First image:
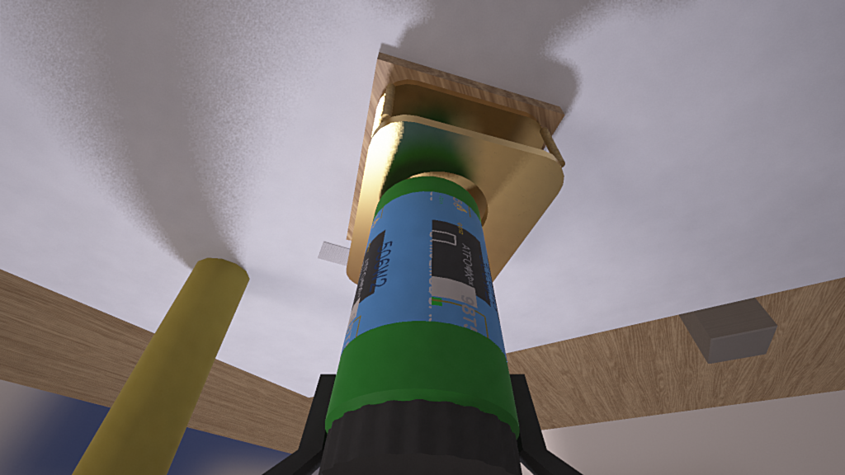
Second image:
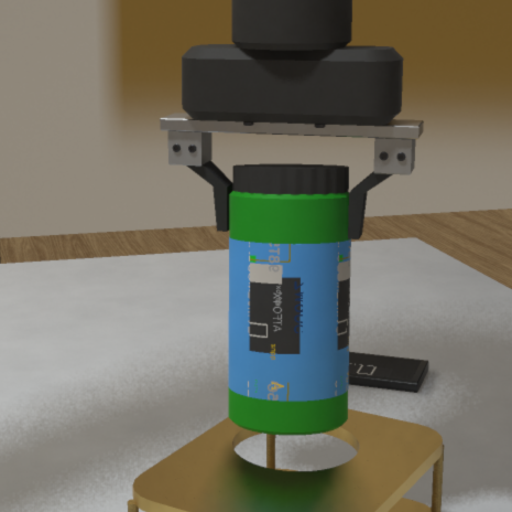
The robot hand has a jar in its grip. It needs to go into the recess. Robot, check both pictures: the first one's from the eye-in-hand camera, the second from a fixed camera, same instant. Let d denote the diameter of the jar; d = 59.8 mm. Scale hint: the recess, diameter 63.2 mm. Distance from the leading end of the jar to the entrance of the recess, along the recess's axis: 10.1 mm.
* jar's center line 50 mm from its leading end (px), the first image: [425, 285]
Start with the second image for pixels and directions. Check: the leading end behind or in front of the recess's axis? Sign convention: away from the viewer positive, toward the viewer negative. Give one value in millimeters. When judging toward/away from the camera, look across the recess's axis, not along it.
6
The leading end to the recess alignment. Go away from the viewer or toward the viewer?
toward
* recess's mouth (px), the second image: [295, 443]
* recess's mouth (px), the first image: [435, 215]
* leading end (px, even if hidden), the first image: [427, 220]
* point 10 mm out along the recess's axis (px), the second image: [295, 424]
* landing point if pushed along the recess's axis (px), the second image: [287, 438]
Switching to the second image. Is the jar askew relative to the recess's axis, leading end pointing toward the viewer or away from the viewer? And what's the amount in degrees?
toward, 7 degrees
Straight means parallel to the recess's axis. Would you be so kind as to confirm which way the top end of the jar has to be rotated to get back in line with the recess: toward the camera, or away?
Toward
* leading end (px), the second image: [287, 419]
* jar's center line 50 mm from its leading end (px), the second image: [288, 321]
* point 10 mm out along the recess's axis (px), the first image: [435, 226]
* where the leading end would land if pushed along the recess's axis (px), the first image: [426, 208]
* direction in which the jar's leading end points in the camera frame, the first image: [0.03, -0.63, 0.77]
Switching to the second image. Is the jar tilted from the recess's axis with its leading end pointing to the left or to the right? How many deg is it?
0 degrees
